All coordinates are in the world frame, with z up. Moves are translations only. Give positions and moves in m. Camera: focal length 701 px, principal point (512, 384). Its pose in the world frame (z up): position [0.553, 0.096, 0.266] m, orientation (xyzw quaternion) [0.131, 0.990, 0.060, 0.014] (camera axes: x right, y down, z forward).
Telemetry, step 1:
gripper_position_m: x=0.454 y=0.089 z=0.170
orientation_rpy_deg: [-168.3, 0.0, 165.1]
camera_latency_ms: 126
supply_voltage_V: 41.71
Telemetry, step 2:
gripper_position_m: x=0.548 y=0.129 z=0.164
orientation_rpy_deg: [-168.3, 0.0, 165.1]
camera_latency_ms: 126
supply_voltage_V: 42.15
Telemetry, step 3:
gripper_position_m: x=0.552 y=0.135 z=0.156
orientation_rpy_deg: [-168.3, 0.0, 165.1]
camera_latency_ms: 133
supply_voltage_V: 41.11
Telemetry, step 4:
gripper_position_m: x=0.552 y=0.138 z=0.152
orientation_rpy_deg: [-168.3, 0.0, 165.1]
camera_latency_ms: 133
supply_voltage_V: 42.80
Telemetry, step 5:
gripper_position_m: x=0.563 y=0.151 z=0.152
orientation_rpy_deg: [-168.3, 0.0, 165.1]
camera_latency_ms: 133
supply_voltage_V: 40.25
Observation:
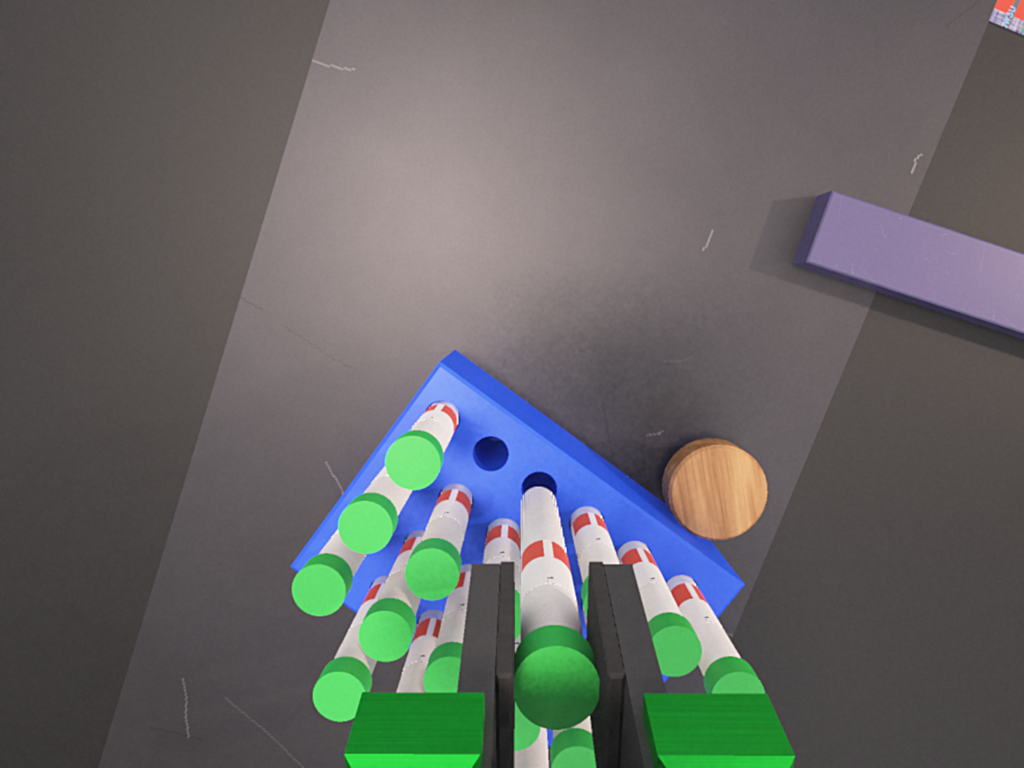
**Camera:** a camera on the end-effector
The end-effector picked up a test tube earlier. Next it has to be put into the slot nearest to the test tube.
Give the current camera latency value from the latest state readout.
133 ms

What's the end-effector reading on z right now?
0.152

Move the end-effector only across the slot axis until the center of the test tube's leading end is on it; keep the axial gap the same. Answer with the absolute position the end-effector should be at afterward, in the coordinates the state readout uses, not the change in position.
x=0.562 y=0.150 z=0.152
